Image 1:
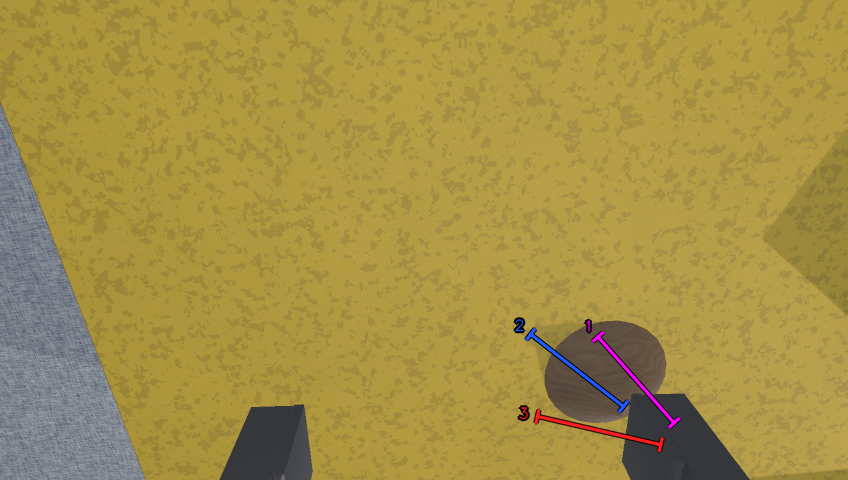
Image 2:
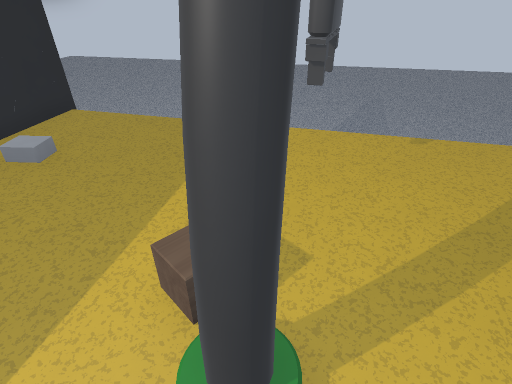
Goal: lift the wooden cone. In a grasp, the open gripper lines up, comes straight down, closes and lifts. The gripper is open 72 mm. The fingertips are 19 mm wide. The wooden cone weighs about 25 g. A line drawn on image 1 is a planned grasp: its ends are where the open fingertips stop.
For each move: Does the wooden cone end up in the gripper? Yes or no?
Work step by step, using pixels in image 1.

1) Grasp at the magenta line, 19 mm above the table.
Open fingertips: [598, 336] and [674, 422]
Way in: clear.
The fingers overlap it by 12 mm from their tips.
They meet a corner or a slope.
That's too steep for friction to hold.
Answer: No
